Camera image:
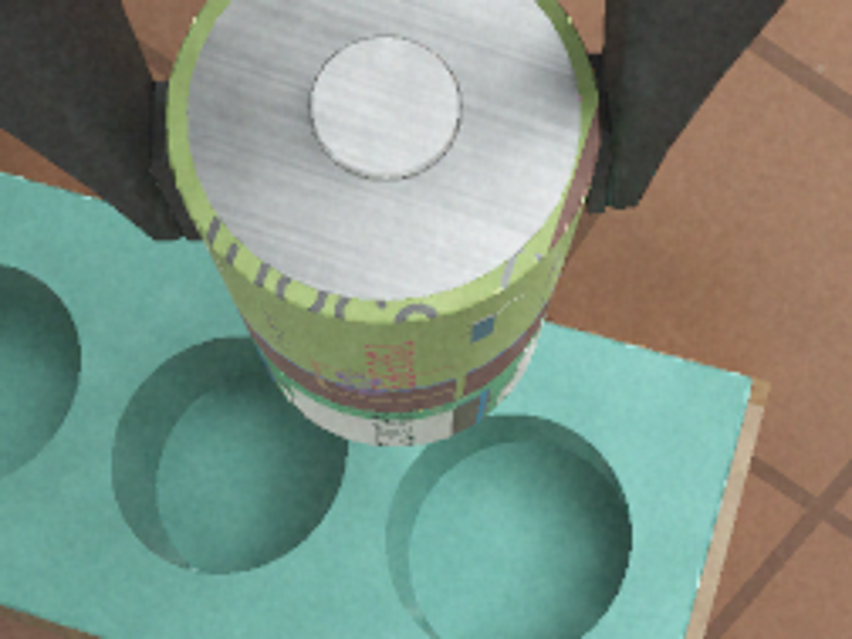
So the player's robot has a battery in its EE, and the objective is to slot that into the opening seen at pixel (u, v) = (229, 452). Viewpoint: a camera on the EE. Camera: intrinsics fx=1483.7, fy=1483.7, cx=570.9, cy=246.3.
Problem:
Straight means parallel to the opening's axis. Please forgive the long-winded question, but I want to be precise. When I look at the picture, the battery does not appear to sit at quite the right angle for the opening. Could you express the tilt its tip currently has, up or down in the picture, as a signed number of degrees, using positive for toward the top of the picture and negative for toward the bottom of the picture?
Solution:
+3°
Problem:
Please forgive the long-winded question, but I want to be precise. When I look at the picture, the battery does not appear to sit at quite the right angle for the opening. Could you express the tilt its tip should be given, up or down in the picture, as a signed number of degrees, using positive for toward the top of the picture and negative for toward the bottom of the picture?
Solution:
-3°
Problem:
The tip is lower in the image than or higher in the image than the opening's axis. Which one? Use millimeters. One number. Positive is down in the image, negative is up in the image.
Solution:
-8.5
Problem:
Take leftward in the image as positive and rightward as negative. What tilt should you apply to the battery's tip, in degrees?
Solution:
-9°
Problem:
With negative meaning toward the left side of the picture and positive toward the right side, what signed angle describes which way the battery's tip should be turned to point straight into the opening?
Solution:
+9°
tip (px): (398, 304)
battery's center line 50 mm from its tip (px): (389, 159)
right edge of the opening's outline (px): (347, 450)
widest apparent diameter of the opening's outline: 248 px
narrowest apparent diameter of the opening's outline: 226 px
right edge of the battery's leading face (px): (540, 307)
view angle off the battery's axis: 14°
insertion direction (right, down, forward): [0.06, 0.32, 0.94]
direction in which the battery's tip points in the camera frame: [-0.10, 0.28, 0.96]
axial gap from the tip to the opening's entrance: 42.4 mm
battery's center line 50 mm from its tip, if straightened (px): (294, 133)
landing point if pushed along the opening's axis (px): (449, 390)
